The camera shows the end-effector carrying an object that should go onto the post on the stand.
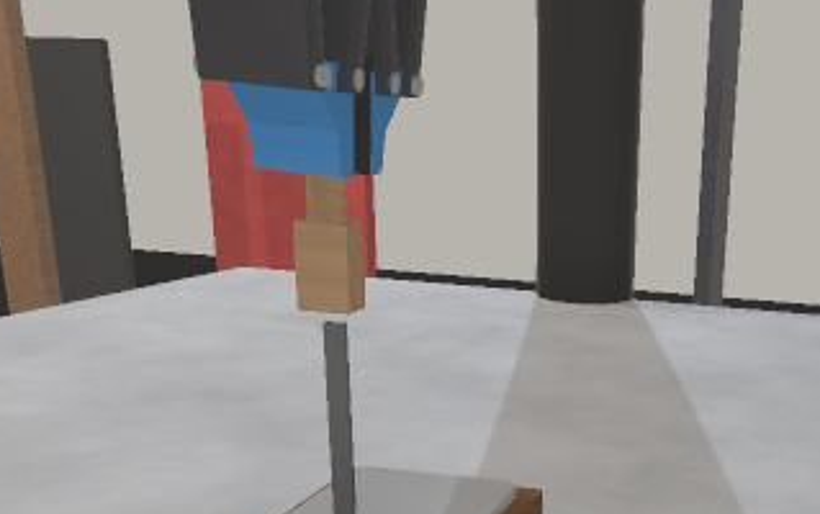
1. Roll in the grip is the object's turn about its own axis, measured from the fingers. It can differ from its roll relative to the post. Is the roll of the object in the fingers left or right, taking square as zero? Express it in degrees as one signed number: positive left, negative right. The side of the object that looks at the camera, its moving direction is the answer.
0
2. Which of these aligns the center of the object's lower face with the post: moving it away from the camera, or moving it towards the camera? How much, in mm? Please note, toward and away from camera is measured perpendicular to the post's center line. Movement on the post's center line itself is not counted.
Can't tell exactly from this view: probably between 11.0 mm towards and 3.0 mm away. I'd look again from closer, or from another side.
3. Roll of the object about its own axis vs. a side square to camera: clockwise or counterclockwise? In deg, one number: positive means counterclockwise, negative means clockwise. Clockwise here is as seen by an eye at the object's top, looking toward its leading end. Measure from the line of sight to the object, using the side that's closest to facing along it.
-27
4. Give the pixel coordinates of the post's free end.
x=334, y=322
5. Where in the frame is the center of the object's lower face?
x=331, y=309
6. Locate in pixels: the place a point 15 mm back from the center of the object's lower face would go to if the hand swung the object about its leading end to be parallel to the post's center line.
x=328, y=246
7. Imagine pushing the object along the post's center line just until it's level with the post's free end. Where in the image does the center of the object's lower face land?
x=332, y=321
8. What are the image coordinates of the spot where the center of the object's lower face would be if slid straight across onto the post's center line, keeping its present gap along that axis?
x=334, y=309
